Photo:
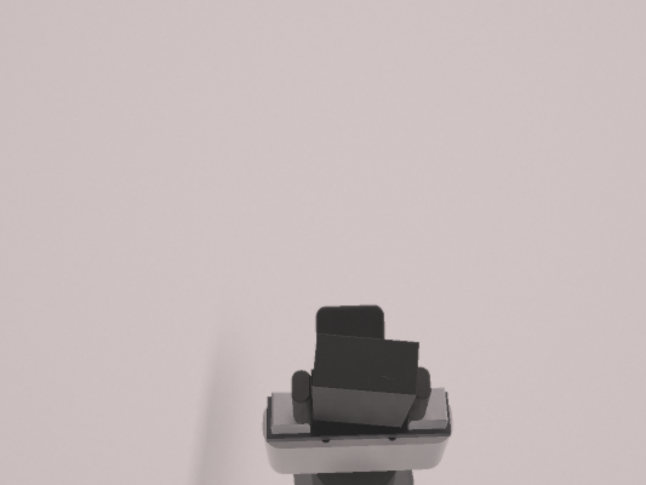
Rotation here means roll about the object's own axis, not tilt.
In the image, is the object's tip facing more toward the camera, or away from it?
toward
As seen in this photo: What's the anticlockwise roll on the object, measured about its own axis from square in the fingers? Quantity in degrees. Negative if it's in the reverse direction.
-6
